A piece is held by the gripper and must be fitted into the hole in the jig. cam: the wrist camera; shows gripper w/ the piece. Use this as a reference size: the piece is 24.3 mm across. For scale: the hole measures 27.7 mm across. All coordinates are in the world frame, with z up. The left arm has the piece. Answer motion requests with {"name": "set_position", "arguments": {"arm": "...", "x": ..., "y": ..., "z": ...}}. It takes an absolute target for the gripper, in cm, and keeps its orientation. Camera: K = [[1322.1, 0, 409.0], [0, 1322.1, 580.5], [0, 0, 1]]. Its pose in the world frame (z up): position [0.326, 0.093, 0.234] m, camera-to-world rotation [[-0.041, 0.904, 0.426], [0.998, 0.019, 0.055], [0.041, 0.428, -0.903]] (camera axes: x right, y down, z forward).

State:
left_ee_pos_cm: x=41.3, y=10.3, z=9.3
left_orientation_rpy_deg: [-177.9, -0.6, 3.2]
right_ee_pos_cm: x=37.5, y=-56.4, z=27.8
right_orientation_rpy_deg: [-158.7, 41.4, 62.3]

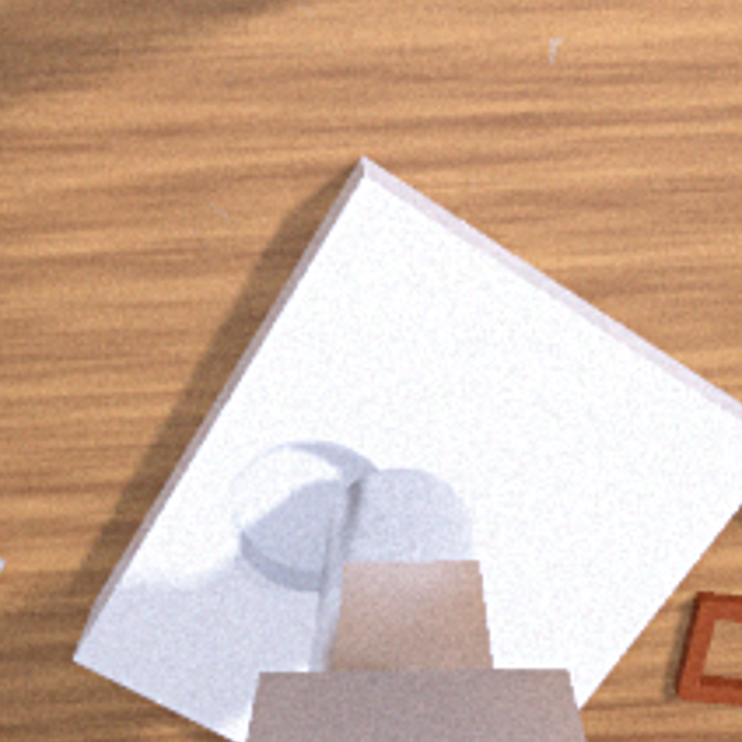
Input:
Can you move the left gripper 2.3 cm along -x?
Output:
{"name": "set_position", "arguments": {"arm": "left", "x": 39.0, "y": 10.3, "z": 9.3}}
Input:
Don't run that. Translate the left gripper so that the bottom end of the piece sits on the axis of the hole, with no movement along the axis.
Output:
{"name": "set_position", "arguments": {"arm": "left", "x": 41.5, "y": 8.8, "z": 9.3}}
